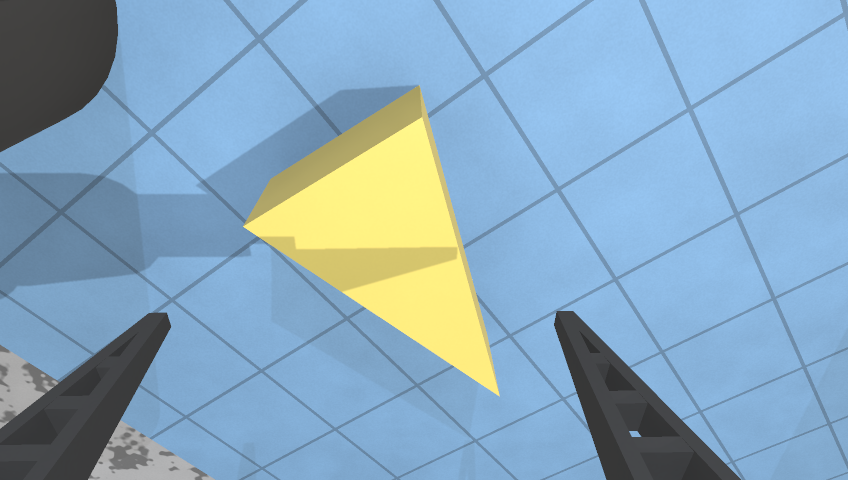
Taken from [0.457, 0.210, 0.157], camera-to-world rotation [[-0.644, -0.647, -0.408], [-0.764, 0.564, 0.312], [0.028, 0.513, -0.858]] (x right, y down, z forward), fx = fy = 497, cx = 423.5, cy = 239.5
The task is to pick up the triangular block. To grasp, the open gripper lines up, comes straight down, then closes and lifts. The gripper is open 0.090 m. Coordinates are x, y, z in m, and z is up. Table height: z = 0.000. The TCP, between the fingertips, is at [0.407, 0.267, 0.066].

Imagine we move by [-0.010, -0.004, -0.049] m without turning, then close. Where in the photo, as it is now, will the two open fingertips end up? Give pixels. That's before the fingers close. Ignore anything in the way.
[267, 232] and [545, 233]

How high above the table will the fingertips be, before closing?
0.017 m

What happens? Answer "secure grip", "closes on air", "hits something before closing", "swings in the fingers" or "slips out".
secure grip
